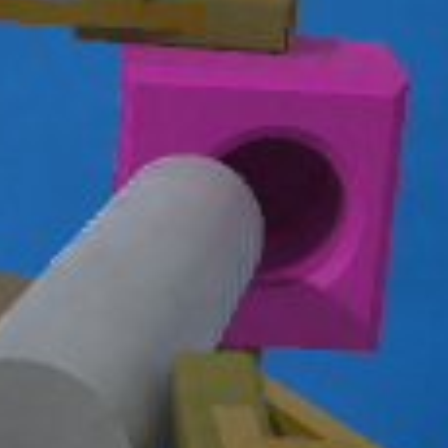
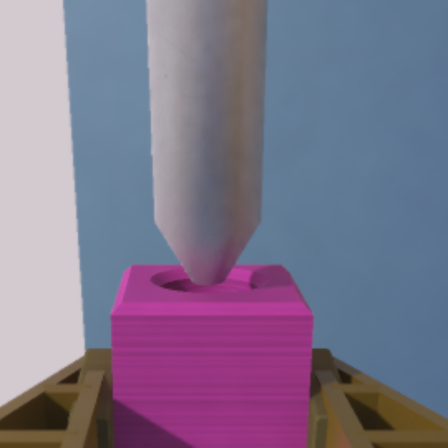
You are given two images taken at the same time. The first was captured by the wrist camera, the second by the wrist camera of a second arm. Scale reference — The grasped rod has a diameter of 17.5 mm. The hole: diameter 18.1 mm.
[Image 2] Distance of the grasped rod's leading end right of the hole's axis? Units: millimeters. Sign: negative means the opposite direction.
-0.2
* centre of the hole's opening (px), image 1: (272, 217)
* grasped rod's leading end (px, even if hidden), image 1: (199, 213)
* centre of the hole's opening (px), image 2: (209, 279)
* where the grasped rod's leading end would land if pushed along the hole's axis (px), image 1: (198, 209)
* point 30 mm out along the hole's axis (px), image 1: (290, 287)
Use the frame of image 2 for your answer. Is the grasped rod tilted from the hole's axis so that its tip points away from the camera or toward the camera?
away
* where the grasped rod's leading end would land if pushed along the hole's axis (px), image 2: (208, 290)
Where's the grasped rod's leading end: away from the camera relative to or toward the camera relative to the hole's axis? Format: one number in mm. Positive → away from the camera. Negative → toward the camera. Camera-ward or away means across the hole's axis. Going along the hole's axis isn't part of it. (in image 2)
-8.6
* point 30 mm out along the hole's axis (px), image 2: (211, 103)
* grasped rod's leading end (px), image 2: (208, 278)
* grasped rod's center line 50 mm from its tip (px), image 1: (121, 325)
